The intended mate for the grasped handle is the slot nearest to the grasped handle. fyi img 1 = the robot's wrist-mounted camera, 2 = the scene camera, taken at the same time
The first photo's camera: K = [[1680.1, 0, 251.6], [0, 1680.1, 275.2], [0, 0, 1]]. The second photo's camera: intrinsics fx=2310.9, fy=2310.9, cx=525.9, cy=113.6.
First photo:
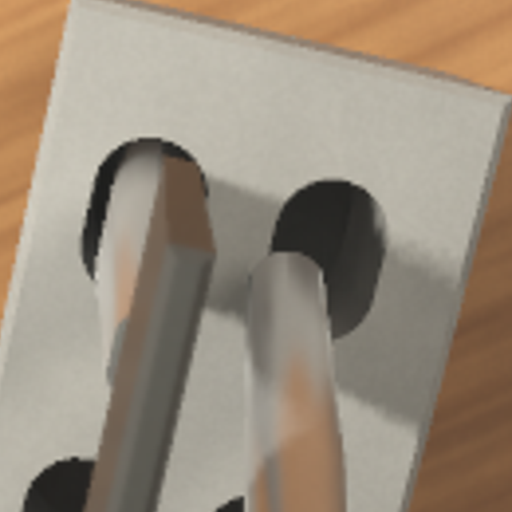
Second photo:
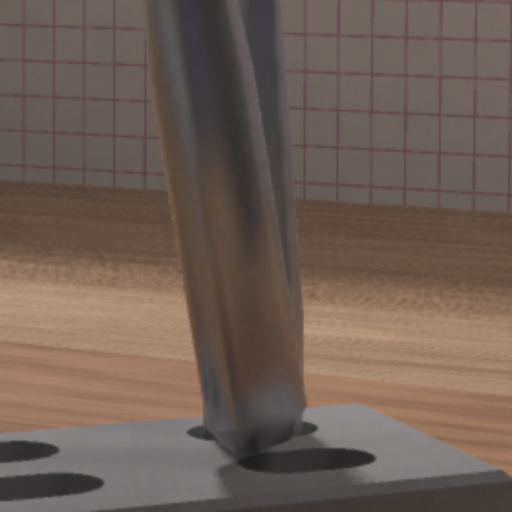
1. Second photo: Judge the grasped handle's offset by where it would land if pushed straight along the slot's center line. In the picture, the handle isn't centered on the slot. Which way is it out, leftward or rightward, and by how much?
Leftward, 6 mm
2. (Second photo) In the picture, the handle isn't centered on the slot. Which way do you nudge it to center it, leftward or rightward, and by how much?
Rightward, 6 mm
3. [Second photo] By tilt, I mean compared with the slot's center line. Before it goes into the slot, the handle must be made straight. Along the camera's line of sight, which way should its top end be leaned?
Away from the camera
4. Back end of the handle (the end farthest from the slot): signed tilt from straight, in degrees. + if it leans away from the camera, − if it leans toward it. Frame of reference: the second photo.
-3°
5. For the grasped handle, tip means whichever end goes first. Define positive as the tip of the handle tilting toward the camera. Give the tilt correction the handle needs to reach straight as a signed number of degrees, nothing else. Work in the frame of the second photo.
3
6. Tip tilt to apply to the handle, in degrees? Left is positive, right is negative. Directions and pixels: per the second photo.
+9°
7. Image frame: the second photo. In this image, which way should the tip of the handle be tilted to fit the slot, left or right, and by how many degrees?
Left, 9 degrees
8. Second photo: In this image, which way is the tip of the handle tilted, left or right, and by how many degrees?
Right, 9 degrees
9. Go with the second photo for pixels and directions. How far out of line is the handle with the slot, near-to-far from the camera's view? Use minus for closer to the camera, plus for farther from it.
+2 mm
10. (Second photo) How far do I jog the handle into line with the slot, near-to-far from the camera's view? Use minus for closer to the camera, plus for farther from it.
-2 mm
